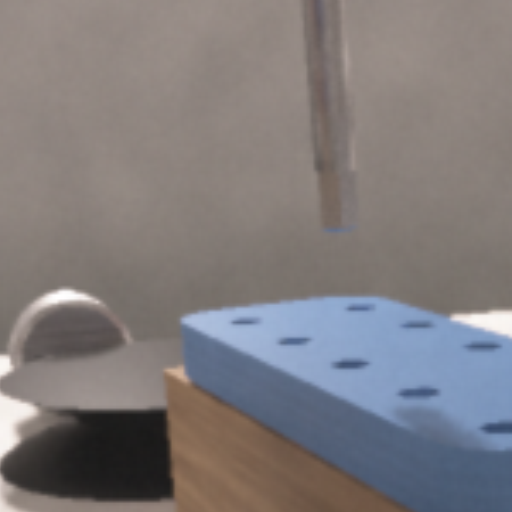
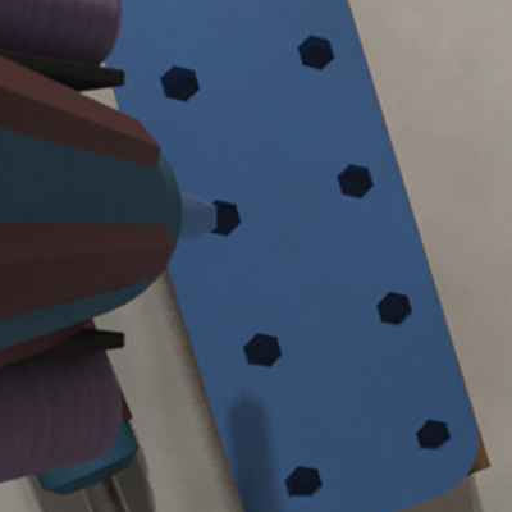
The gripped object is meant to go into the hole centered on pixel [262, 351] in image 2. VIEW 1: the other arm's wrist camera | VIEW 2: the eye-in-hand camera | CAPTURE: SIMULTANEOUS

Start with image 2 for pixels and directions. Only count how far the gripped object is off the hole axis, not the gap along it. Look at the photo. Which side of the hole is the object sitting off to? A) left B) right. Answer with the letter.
A
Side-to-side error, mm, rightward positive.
-9 mm
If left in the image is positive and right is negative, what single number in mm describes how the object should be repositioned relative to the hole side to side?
-9 mm
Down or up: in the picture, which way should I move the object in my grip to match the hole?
down
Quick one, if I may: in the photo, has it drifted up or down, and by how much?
Up, 25 mm
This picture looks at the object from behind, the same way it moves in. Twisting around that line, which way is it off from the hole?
Clockwise.
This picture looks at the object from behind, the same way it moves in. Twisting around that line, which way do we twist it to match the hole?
Counterclockwise.
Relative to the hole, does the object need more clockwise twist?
No.
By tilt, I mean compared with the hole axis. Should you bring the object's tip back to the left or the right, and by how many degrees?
The left, 1.8°
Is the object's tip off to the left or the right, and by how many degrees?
The right, 1.8°
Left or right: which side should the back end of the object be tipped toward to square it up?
Right
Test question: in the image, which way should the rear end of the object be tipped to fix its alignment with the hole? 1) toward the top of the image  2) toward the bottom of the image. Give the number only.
1
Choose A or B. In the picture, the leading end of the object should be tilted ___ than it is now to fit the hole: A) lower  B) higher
A
